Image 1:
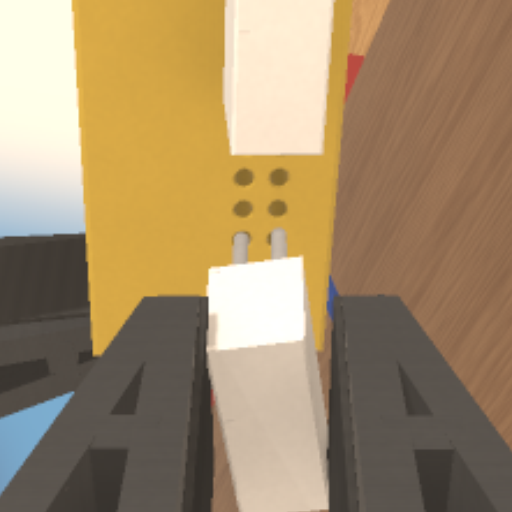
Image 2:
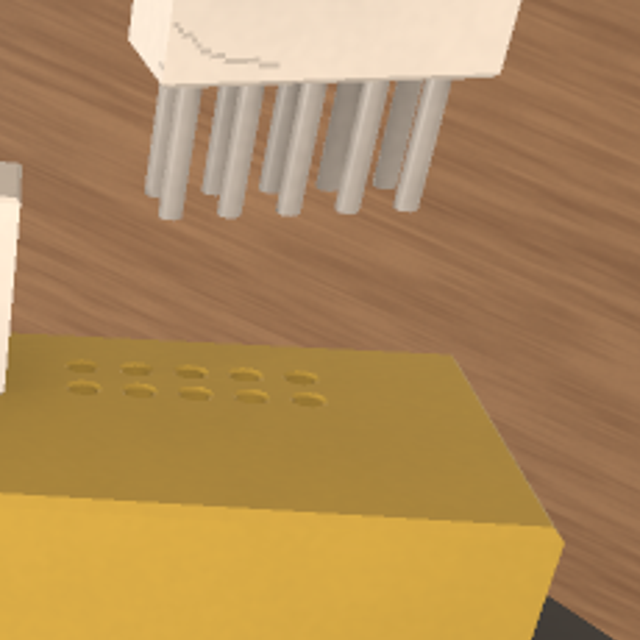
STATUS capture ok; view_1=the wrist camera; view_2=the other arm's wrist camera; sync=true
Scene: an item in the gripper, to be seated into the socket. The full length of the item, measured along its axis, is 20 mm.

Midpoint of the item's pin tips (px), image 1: [270, 300]
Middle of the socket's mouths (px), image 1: [260, 209]
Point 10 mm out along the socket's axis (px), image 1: [269, 261]
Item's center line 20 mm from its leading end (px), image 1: [270, 432]
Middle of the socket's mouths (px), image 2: [192, 382]
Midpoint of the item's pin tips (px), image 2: [278, 200]
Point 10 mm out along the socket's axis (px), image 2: [218, 226]
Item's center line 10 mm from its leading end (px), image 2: [314, 21]
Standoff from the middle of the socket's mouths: 12 mm
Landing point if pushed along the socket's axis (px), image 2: [244, 384]
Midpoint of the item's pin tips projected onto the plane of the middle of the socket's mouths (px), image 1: [260, 238]
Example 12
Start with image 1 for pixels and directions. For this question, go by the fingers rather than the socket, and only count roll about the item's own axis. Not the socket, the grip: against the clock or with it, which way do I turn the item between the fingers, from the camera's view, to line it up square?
with
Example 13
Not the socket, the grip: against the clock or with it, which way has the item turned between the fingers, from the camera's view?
against
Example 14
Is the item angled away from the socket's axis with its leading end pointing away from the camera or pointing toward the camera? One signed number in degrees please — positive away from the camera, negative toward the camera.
+1.1
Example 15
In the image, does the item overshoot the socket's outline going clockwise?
No.
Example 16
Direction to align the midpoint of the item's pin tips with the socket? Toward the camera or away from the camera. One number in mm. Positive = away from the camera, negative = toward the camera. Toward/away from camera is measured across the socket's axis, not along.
-3
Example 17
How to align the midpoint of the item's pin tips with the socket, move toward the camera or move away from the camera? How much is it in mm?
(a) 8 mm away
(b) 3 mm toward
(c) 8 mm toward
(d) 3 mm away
b
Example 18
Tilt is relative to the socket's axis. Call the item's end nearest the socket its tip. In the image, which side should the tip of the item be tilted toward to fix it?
Left
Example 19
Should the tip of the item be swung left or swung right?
It should be swung left.
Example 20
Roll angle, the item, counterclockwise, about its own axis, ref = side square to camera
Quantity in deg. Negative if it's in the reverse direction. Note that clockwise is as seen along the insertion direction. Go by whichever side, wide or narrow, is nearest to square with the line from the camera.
+8.3
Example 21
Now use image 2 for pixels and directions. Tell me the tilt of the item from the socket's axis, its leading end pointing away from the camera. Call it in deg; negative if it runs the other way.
+5.0
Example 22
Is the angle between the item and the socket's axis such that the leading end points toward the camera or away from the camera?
Away
